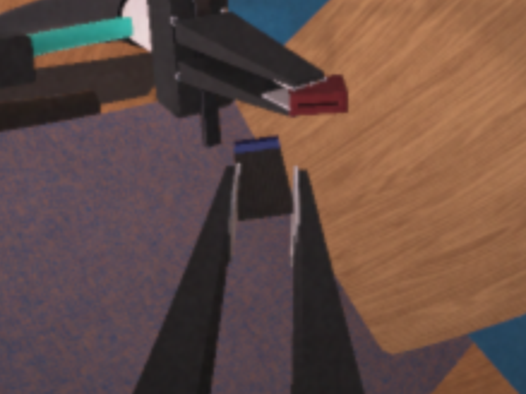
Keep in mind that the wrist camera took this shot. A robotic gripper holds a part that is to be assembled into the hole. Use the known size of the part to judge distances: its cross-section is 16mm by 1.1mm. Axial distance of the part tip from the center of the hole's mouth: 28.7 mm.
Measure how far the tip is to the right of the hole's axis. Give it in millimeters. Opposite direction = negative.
-24.4

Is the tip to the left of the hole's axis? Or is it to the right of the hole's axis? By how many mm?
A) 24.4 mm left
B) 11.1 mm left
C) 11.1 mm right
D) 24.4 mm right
A

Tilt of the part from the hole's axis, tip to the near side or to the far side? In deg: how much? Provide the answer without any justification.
Far side, 2°

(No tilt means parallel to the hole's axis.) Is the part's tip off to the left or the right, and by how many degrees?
The left, 6°

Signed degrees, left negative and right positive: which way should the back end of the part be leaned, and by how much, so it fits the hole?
-6°

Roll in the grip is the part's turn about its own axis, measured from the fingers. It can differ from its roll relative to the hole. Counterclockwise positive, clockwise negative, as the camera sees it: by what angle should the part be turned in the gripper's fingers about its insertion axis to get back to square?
-10°

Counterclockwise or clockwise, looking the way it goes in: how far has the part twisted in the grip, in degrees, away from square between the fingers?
counterclockwise, 10 degrees
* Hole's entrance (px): (318,104)
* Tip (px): (256,139)
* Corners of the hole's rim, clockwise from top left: (298,104), (338,101), (338,105), (298,107)
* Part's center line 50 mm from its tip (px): (266,211)
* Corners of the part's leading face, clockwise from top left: (233,140), (277,134), (278,137), (234,143)
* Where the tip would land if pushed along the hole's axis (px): (259,108)
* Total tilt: 6°
